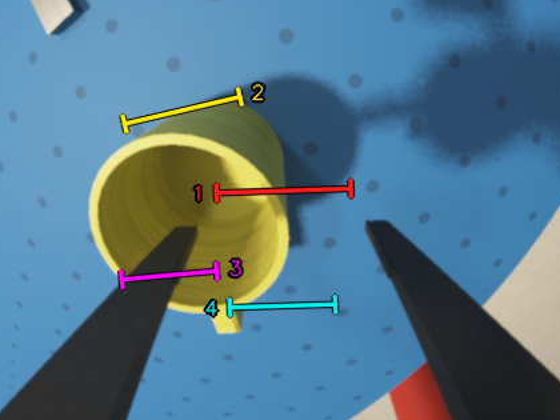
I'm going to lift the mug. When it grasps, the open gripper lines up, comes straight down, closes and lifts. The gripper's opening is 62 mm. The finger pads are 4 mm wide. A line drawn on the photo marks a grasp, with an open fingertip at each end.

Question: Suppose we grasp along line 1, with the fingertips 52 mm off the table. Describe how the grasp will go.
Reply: It's held firmly, and lifts cleanly.
